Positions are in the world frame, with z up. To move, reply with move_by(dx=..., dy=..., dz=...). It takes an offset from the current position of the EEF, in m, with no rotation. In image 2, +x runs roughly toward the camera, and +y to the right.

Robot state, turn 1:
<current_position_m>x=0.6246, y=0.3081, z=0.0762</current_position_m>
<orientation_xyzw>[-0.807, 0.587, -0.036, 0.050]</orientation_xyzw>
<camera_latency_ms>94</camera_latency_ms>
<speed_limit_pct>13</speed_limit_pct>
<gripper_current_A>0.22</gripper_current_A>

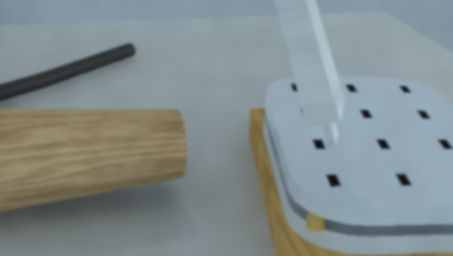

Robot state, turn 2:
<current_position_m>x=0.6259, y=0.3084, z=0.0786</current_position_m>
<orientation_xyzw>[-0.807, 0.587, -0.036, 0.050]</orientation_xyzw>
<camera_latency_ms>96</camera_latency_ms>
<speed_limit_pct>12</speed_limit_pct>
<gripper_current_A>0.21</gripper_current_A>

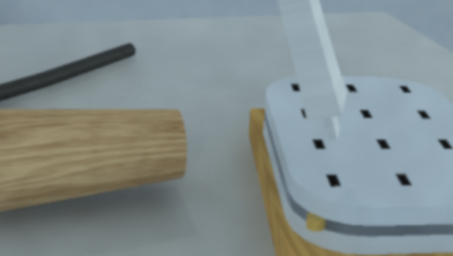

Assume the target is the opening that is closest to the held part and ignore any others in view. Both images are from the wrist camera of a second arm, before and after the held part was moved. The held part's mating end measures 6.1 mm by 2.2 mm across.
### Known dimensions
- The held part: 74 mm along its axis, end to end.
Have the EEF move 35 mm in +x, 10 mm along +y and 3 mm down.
move_by(dx=0.0350, dy=0.0100, dz=-0.0030)
